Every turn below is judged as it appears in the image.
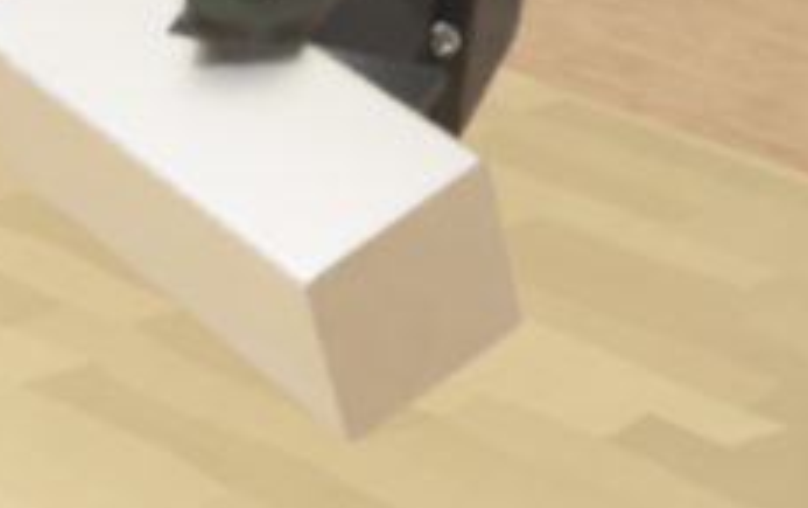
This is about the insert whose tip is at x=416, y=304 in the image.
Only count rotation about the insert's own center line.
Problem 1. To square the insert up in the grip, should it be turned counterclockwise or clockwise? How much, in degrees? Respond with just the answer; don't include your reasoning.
22° clockwise
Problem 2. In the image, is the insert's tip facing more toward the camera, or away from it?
Toward
